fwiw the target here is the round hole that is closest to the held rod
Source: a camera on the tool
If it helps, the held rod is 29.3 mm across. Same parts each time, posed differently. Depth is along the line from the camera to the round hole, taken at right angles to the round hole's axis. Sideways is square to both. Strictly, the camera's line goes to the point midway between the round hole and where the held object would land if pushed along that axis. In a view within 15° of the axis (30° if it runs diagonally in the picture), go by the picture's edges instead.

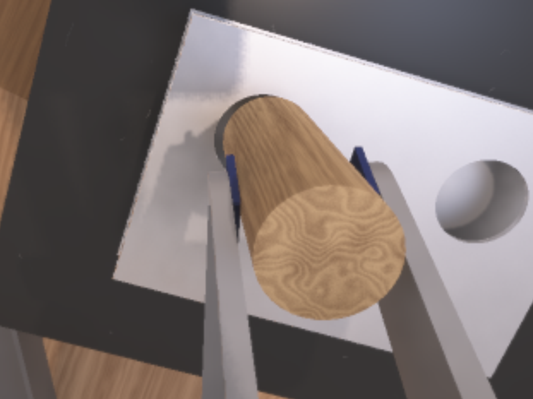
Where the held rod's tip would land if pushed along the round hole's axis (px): x=267, y=137

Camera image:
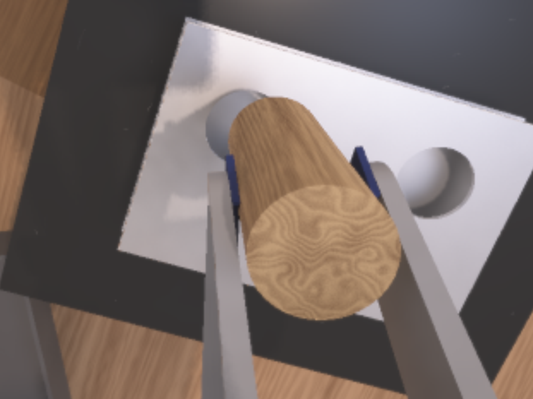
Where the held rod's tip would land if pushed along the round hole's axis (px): x=259, y=113

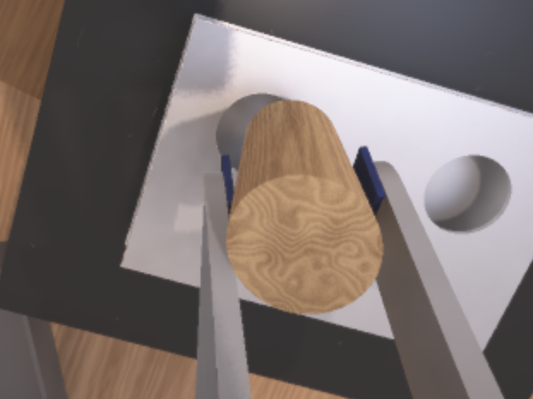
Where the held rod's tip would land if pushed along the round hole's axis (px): x=281, y=130

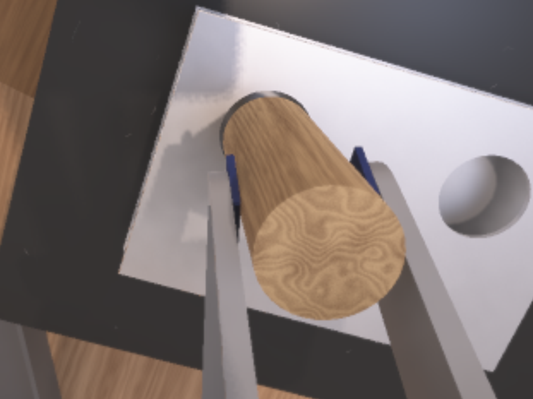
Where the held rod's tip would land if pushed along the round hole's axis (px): x=266, y=135

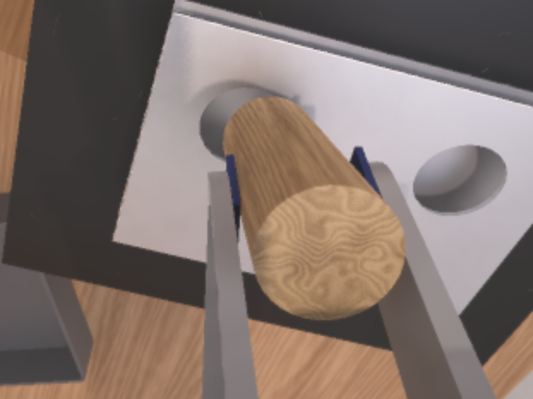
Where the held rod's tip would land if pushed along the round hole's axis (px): x=265, y=125
